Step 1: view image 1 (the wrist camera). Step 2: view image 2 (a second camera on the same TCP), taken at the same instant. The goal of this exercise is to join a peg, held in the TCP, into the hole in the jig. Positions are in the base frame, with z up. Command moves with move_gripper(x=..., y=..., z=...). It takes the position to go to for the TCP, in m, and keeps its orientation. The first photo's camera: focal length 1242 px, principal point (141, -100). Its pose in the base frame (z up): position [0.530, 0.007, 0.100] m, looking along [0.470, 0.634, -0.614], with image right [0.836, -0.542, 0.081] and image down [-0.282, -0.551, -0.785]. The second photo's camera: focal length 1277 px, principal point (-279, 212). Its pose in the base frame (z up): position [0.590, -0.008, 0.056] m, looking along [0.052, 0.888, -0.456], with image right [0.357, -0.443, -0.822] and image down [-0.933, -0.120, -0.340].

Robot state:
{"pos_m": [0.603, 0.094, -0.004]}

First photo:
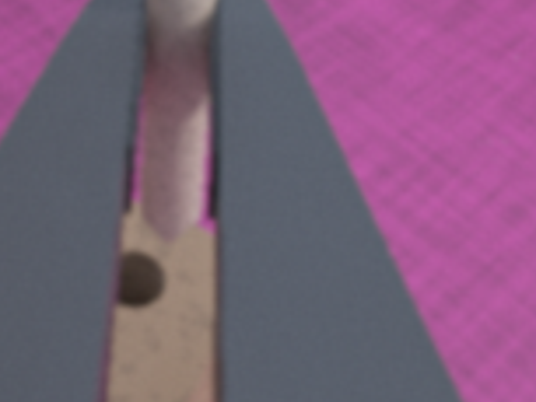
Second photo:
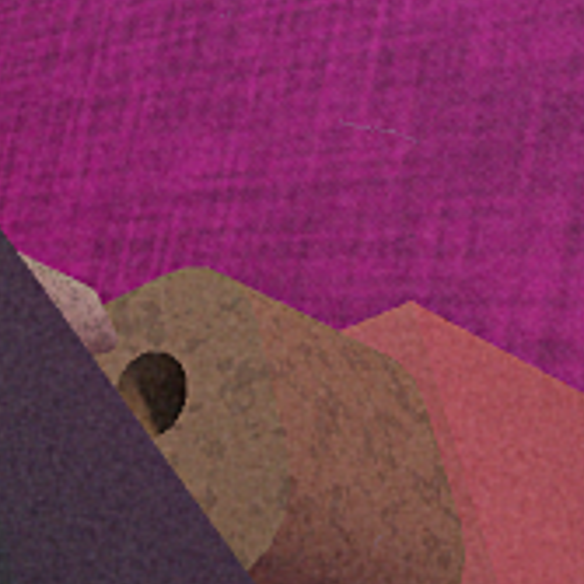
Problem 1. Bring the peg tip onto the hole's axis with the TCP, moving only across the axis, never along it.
move_gripper(x=0.600, y=0.096, z=-0.004)
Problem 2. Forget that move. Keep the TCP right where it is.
move_gripper(x=0.603, y=0.094, z=-0.004)
